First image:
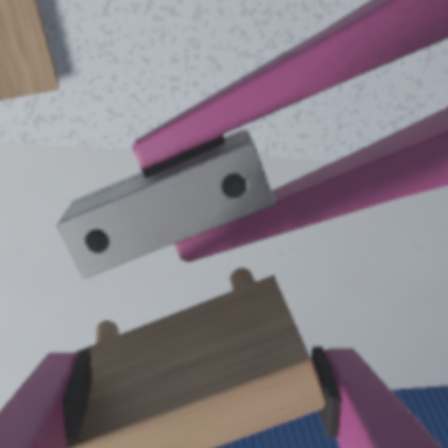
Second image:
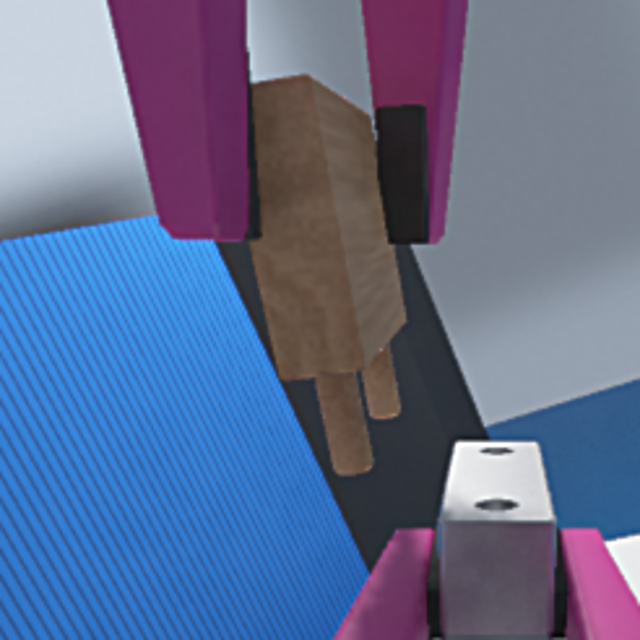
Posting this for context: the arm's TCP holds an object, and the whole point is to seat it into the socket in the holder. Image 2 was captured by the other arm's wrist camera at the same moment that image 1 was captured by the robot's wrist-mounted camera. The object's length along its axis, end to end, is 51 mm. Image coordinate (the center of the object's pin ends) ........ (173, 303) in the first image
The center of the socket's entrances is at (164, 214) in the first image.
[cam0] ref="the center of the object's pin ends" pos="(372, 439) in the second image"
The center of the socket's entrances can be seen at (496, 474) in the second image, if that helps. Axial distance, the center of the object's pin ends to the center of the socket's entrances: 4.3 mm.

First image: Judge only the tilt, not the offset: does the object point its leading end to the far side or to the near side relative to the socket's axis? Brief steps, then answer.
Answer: If it were straight, the object would be seen about 22° from end-on
It's seen about 28° from end-on
Its rear end leans 28 - 22 = 6° to the far side, so its leading end points to the near side
Final answer: Near side

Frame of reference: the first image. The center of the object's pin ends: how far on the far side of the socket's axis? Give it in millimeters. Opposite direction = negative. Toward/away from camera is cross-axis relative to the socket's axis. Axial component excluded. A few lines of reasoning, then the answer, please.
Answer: The first image: leading end at (173, 303), socket at (164, 214)
The second image: leading end at (372, 439), socket at (496, 474)
Let g be the gap along the axis, d the offset away from the first image's camera, and s the offset to the right in the first image
s ≈ 4.5 mm
In the first image it looks 21.0 mm out along the axis: 0.25 g + 0.97 d - 0.05 s = 21.0
In the second image it looks 5.7 mm out along the axis: 0.97 g + 0.11 d - 0.21 s = 5.7
Solving: g = 4.5 mm, d = 20.7 mm
Final answer: 20.7

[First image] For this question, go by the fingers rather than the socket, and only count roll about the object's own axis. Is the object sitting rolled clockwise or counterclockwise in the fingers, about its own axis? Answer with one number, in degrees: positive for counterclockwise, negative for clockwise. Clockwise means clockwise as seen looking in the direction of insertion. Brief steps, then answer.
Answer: Across its leading end, its midline runs from (97, 332) to (251, 272)
Square in the fingers, that would run from (89, 308) to (255, 298)
So it's rolled about 20° counterclockwise
Final answer: 20
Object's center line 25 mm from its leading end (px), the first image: (181, 357)
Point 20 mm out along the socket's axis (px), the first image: (160, 237)
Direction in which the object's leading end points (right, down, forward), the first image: [-0.09, -0.52, 0.85]
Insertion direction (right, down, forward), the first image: [0.01, -0.43, 0.90]
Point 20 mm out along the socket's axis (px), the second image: (496, 346)
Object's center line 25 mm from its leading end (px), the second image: (341, 283)
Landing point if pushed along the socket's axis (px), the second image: (373, 465)
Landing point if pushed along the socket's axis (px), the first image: (173, 296)

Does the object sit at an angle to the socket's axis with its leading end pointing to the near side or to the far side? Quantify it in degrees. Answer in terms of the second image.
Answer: Far side, 2°

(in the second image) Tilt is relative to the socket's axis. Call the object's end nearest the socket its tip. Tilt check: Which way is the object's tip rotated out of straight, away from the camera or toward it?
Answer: The tip is rotated 2° away from the camera.
